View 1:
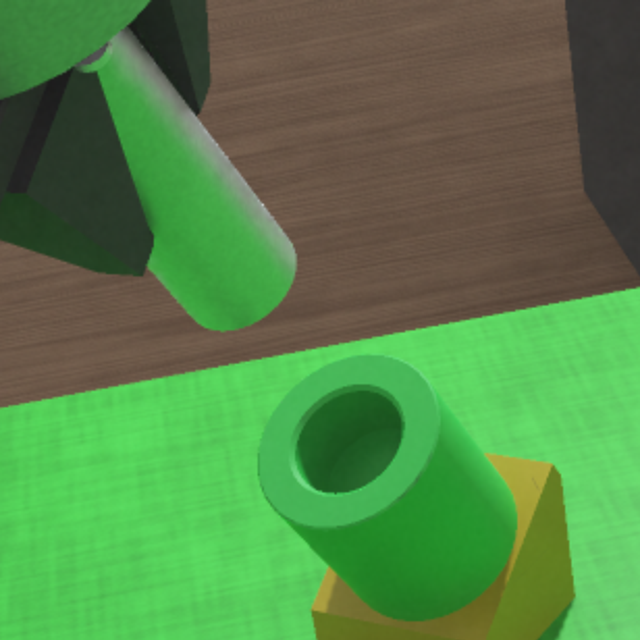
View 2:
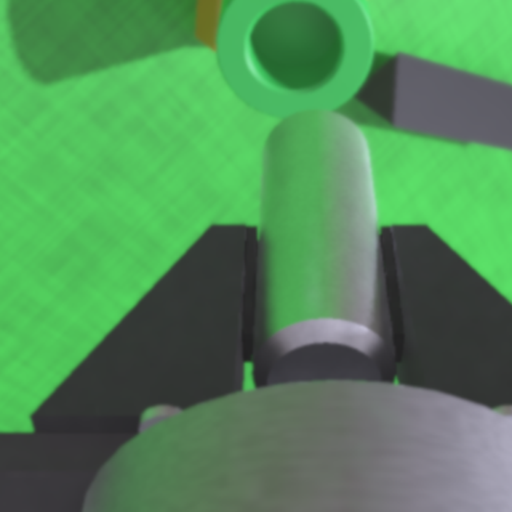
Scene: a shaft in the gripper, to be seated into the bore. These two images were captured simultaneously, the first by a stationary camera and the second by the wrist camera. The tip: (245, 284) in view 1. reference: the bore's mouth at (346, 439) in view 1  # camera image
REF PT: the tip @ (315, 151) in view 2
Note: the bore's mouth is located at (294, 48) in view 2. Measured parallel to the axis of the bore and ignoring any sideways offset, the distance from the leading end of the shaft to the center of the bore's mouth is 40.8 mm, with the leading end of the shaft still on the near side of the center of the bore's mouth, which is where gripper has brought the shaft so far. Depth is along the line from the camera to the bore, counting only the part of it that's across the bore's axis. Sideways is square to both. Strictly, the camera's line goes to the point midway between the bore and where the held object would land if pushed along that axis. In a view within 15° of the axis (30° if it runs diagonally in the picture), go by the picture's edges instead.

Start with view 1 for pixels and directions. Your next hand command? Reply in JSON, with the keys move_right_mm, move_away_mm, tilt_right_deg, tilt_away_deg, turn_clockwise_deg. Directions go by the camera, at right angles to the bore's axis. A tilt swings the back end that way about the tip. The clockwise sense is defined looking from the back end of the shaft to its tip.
{"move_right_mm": -3.7, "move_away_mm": -0.9, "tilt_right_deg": -1, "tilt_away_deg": 1, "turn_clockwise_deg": 0}
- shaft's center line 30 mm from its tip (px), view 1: (147, 163)
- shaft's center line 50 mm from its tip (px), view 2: (322, 343)
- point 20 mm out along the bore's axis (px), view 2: (295, 90)
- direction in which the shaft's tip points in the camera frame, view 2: [0.01, -0.60, 0.80]
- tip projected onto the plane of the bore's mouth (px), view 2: (310, 56)
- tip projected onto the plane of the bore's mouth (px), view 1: (360, 421)
